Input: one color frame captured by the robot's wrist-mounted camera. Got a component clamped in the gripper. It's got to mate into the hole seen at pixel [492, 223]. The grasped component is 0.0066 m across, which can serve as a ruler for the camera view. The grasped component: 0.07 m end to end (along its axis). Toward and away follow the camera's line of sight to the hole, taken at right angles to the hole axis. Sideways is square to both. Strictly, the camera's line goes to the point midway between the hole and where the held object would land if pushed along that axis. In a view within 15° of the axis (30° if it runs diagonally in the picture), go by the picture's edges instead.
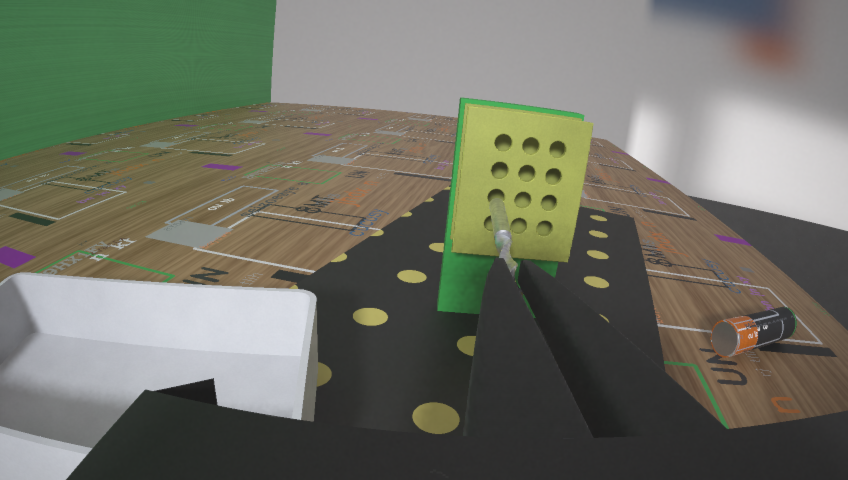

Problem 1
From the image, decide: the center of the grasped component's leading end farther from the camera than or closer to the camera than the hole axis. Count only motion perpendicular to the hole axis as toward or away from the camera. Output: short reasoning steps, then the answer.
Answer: Leading end at (496, 204), hole at (492, 223)
Gap along the axis ≈ 2.7 mm
Pushed straight in, it lands at (495, 202)
Its miss has a component of 18.2 px closer to the camera
Scale that way ≈ 2.13 px/mm
Offset = 18.2 / 2.13 = 8.5 mm
Answer: closer
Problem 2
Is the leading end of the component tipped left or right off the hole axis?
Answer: right
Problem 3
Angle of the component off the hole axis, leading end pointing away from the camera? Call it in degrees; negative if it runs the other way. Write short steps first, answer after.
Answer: Leading end at (496, 204)
50 mm back along its center line: (507, 264)
If it were straight, that would be at (515, 246)
The difference has a component of 14.3 px farther from the camera
At about 2.69 px/mm, that's 14.3 / 2.69 = 5.3 mm
Its rear end leans asin(5.3 / 50) = 6° that way, so its leading end points closer to the camera
Answer: -6
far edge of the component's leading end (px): (498, 209)
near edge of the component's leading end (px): (494, 199)
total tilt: 8 degrees
